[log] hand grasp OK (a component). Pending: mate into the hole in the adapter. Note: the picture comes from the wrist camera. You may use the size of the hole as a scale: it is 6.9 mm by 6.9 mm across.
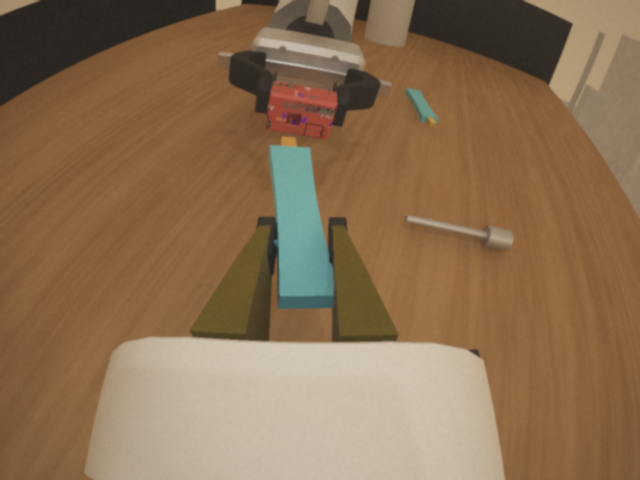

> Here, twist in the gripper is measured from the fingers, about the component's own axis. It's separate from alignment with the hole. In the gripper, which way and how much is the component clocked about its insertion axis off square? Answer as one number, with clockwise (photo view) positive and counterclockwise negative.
10°

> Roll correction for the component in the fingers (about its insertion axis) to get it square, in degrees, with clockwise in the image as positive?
-10°

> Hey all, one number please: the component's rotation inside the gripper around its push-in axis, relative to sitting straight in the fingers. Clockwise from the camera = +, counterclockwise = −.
10°

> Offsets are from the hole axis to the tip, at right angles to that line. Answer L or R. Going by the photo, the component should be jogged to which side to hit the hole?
R

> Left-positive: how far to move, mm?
-1.4 mm

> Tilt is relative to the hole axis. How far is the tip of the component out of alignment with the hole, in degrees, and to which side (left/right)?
8 degrees, left

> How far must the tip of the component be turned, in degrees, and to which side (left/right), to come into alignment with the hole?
8 degrees, right
